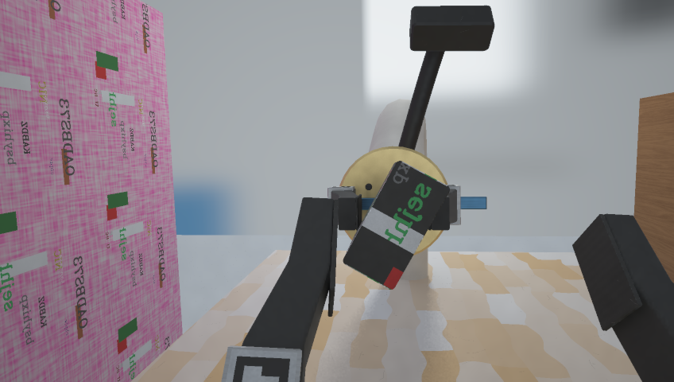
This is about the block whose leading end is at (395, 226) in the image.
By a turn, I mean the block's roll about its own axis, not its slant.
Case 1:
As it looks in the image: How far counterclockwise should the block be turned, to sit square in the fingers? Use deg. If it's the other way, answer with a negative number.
+30

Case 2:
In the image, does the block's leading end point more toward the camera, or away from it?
toward
